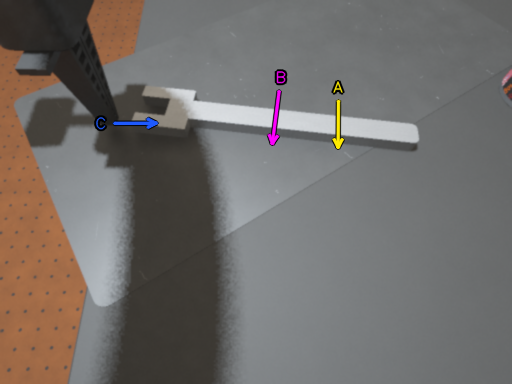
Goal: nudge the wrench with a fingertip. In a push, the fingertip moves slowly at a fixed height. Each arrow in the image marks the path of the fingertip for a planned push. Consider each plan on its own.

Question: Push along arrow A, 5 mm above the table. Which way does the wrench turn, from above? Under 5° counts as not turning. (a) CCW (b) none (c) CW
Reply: c

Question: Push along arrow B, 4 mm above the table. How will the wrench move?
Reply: It slides, and turns clockwise by about 15° (seen from above).

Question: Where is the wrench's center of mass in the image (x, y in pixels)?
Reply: (262, 121)
